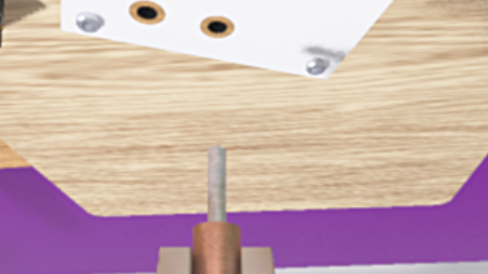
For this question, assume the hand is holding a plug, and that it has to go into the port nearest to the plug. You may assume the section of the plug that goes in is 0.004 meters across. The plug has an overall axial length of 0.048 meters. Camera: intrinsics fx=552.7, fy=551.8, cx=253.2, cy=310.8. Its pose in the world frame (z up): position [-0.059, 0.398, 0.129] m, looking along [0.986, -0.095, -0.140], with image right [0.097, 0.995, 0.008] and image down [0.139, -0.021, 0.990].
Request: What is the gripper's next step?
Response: It's lined up and straight, so slide it straight in.
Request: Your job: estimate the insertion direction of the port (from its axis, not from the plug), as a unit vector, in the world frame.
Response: [0.00, 0.00, -1.00]
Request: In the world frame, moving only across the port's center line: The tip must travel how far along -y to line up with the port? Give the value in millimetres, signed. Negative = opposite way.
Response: 0.0
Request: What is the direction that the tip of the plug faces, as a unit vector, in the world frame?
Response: [0.00, 0.00, -1.00]
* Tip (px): [217, 148]
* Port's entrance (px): [217, 27]
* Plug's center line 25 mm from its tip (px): [216, 261]
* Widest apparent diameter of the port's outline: 21 px
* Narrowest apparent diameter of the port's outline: 13 px
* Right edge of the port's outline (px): [227, 27]
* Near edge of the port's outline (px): [217, 20]
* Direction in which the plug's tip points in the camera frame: [-0.01, -0.99, 0.14]
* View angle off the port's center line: 55°
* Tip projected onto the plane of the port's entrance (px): [217, 27]
